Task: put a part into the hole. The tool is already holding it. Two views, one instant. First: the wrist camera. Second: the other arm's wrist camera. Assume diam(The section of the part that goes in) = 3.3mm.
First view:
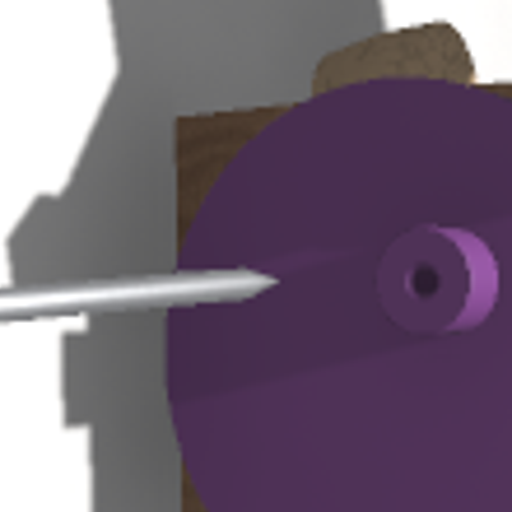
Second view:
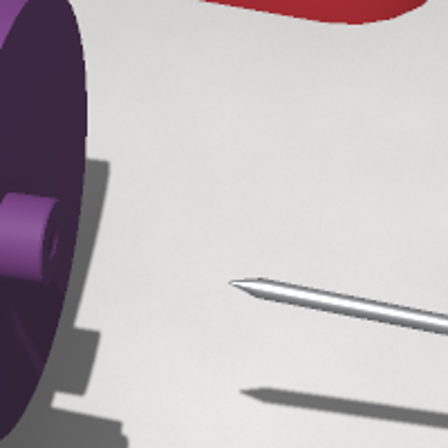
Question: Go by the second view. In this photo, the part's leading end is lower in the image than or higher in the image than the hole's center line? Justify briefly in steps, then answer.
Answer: Tip at (229, 282), hole at (52, 242)
Gap along the axis ≈ 29.1 mm
Pushed straight in, it lands at (55, 256)
Its miss has a component of 13.1 px toward the bottom of the picture
Scale that way ≈ 6.1 px/mm
Offset = 13.1 / 6.1 = 2.1 mm
Answer: Lower
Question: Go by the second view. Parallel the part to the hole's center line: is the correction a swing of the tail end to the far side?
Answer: No
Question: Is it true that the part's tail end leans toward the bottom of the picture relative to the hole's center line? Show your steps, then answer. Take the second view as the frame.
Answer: Tip at (229, 282)
30 mm back along its center line: (409, 317)
If it were straight, that would be at (415, 309)
The difference has a component of 9.3 px toward the bottom of the picture
At about 6.22 px/mm, that's 9.3 / 6.22 = 1.5 mm
Its tail end leans asin(1.5 / 30) = 3° that way, so its tip points toward the top of the picture
Answer: Yes
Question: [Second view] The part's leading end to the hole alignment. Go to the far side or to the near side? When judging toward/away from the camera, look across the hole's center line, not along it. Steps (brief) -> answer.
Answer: The second view: tip at (229, 282), hole at (52, 242)
The first view: tip at (275, 280), hole at (422, 281)
Let g be the gap along the axis, d the offset away from the second view's camera, and s the offset downward in the second view
s ≈ 2.2 mm
In the second view it looks 29.0 mm out along the axis: 0.97 g + 0.23 d = 29.0
In the first view it looks 16.5 mm out along the axis: 0.45 g + 0.74 d + 0.5 s = 16.5
Solving: g = 29.2 mm, d = 3.1 mm
Answer: Near side
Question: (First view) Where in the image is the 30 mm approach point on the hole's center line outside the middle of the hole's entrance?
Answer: (299, 281)
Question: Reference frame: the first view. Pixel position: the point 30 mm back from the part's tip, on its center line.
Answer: (60, 299)
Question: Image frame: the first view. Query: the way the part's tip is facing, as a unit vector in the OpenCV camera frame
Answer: [0.74, -0.08, 0.67]
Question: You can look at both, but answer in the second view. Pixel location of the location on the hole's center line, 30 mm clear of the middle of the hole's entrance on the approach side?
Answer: (234, 269)
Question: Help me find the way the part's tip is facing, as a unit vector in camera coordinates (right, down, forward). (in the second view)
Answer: [-0.98, -0.19, -0.04]
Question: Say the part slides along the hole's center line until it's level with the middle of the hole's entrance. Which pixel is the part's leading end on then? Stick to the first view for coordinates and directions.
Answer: (397, 280)
